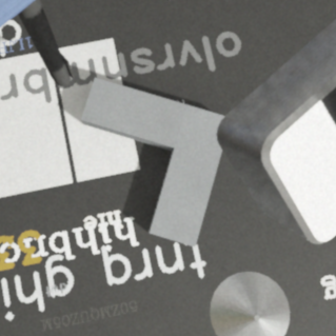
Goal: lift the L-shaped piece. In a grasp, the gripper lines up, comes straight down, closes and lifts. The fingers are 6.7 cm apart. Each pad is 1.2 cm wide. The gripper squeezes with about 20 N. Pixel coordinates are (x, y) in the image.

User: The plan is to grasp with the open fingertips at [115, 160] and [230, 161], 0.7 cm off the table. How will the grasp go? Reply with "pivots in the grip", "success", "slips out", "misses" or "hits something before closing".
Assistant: success
